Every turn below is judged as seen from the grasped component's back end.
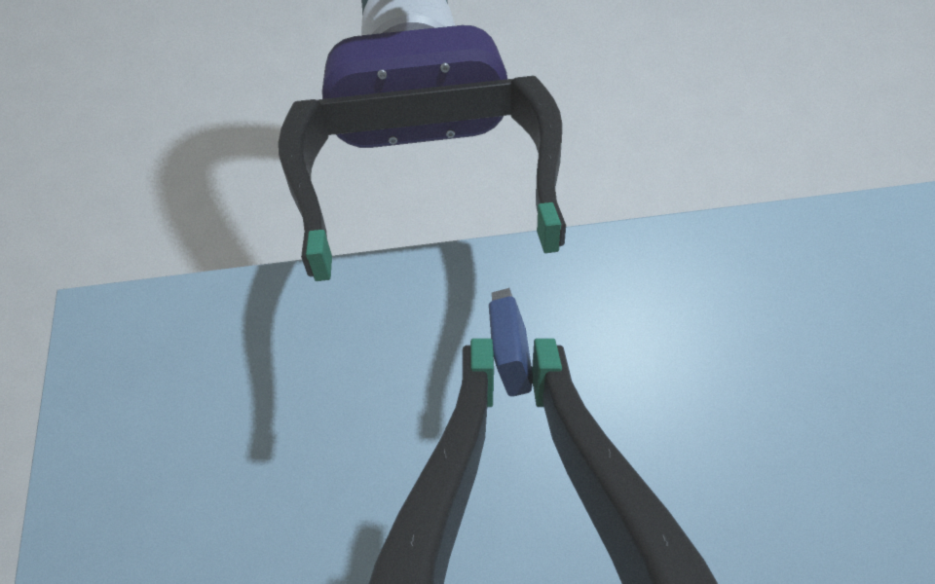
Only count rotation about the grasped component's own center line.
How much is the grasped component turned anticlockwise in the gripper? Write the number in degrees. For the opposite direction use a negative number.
18.0
